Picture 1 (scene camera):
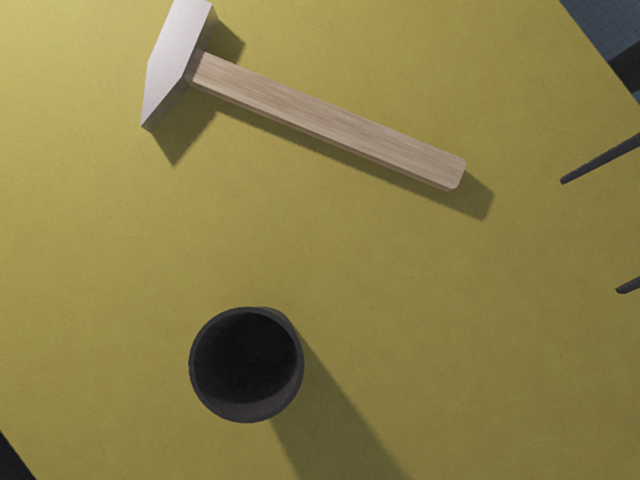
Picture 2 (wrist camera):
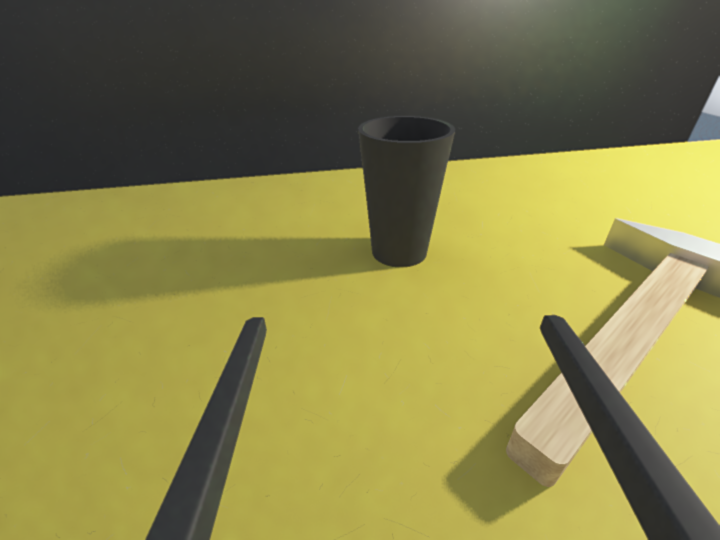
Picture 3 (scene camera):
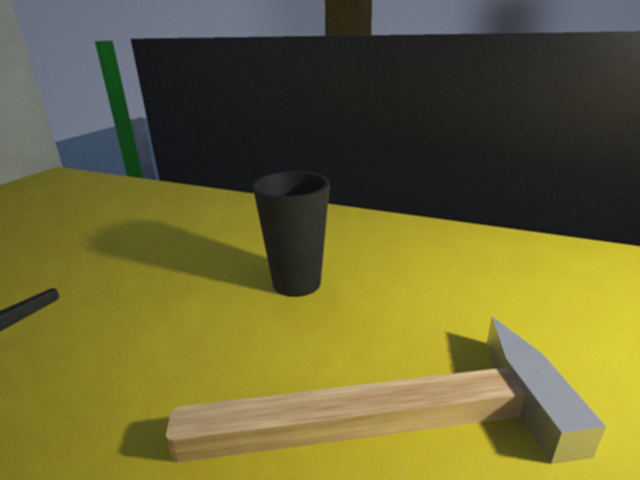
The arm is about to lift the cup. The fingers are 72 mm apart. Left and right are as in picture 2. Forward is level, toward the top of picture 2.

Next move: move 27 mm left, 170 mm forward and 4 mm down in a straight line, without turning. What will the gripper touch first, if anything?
Nothing
